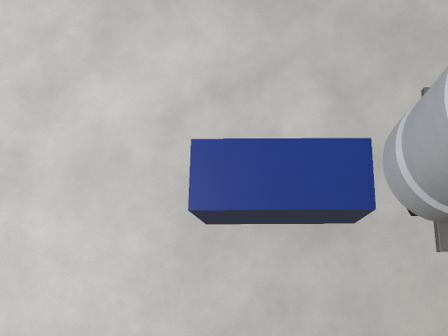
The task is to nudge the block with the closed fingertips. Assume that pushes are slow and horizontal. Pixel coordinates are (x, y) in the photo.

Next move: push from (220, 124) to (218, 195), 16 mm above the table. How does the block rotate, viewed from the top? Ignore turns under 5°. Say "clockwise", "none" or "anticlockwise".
anticlockwise
